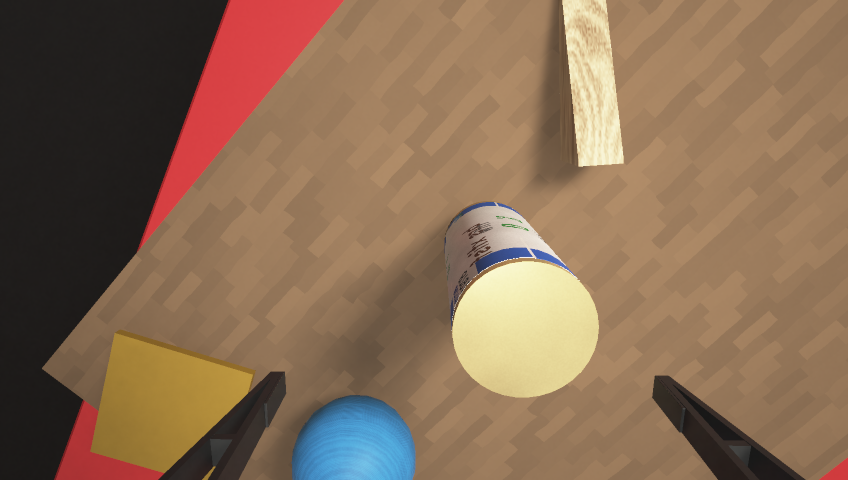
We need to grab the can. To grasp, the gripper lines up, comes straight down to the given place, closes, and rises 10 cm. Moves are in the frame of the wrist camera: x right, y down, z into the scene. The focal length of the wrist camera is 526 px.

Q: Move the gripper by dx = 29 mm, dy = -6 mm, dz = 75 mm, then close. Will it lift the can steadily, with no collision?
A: Yes.

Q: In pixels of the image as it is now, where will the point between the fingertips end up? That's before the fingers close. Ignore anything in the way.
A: [525, 319]
